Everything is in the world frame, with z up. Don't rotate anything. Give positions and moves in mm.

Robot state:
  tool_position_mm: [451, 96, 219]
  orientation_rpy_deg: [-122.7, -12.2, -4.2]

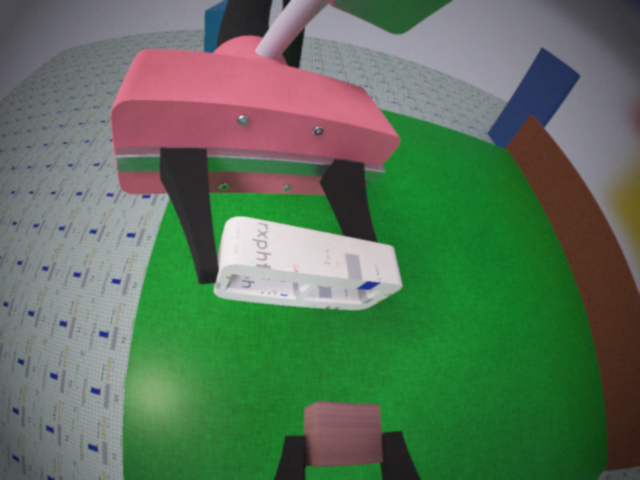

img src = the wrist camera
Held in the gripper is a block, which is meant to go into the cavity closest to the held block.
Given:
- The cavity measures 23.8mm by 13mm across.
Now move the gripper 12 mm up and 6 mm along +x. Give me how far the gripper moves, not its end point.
[6, 0, 12]
